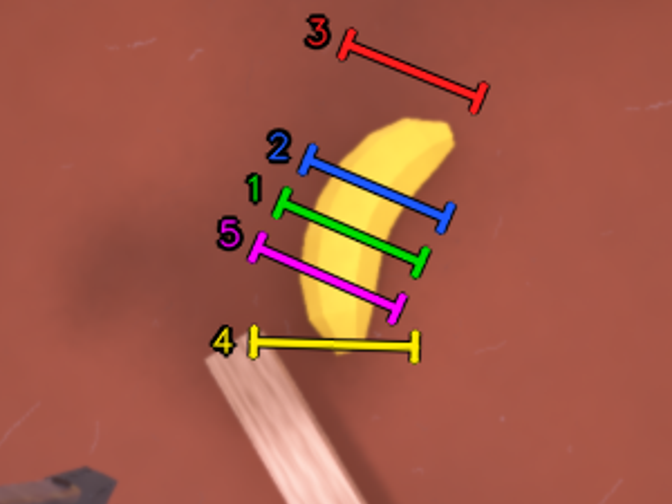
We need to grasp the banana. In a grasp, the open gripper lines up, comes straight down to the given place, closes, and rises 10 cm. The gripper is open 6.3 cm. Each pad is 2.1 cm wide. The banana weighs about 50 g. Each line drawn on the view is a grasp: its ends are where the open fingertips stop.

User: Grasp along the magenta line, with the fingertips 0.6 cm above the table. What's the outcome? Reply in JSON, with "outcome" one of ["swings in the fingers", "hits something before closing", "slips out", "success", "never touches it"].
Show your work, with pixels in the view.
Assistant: Open fingertips: (257, 247) and (397, 308)
Way in: clear.
The fingers overlap it by 2.1 cm from their tips.
Width at the pads: 3.4 cm
Once gripped, the pads press on it head-on.
Weight: about 50 g
Center of mass: (365, 218), 2.8 cm horizontally from the middle of where it's gripped
The pads can hold that.
Answer: {"outcome": "success"}
